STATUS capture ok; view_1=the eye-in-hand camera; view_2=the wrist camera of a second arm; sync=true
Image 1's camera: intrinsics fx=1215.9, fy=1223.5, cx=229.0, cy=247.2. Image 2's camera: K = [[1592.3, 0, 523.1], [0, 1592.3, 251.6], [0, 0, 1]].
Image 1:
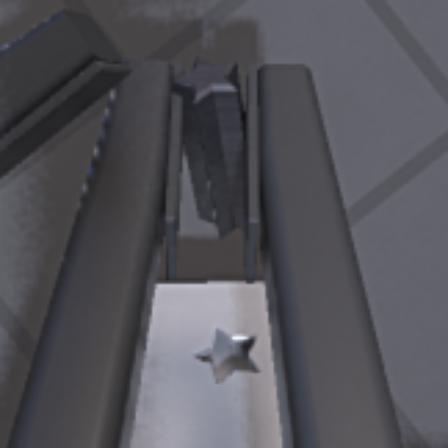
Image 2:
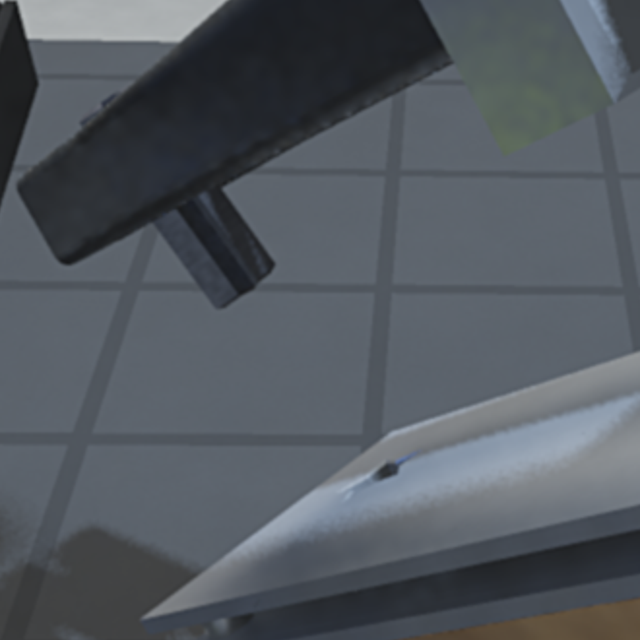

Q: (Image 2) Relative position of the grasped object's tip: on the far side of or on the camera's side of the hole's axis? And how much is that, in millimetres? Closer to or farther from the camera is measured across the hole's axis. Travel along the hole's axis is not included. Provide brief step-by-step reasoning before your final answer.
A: Image 2: tip at x=245, y=291, hole at x=376, y=475
Image 1: tip at x=231, y=218, hole at x=228, y=354
Let g be the gap along the axis, d the offset away from image 2's camera, and s the offset to the right in image 2
s ≈ -2.6 mm
In image 2 it looks 24.2 mm out along the axis: 0.98 g + 0.18 d = 24.2
In image 1 it looks 17.9 mm out along the axis: 0.6 g + 0.67 d - 0.43 s = 17.9
Solving: g = 24.0 mm, d = 3.5 mm
=> Far side, 3.5 mm
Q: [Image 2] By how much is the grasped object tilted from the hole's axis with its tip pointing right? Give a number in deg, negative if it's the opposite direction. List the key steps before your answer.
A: Tip at x=245, y=291
20 mm back along its center line: x=134, y=137
If it were straight, that would be at x=153, y=127
The difference has a component of 21.9 px left
At about 9.59 px/mm, that's 21.9 / 9.59 = 2.3 mm
Its rear end leans asin(2.3 / 20) = 7° that way, so its tip points right
=> 7
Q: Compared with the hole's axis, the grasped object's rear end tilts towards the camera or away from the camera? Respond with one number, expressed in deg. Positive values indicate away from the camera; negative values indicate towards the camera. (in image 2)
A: -5
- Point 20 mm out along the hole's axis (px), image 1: x=232, y=262
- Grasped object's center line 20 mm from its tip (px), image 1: x=212, y=106
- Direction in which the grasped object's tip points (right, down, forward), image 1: [0.12, 0.66, 0.74]
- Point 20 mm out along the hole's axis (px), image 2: x=286, y=313
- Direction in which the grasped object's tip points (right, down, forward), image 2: [0.55, 0.81, 0.21]
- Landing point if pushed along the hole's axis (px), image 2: x=352, y=482
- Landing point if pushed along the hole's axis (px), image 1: x=226, y=330
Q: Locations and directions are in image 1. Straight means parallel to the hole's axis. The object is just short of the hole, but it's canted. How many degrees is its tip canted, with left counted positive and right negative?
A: -8°
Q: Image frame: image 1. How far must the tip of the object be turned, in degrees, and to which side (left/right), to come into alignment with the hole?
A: 8 degrees, left
